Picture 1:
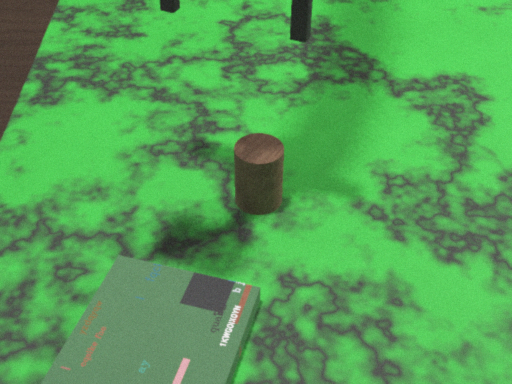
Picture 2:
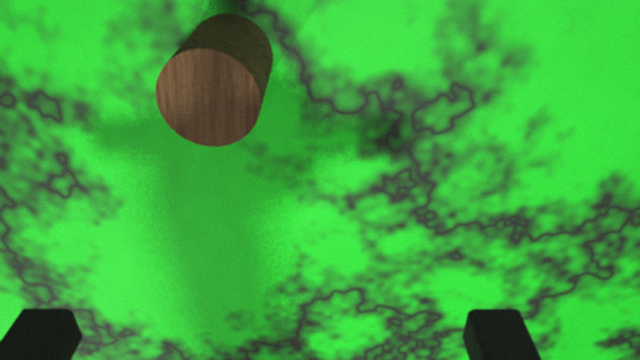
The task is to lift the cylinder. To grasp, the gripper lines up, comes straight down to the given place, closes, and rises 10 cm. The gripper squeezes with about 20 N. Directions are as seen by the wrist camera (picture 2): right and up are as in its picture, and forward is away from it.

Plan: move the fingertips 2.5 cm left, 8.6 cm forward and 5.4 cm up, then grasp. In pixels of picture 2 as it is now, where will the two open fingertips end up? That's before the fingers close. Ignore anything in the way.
[127, 112] and [331, 112]

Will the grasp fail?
Yes

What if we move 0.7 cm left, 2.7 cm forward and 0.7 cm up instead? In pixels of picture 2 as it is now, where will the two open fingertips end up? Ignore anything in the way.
[103, 265] and [406, 266]

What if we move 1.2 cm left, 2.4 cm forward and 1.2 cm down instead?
[80, 344] and [388, 344]

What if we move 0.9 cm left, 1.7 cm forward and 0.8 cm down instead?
[75, 338] and [404, 338]
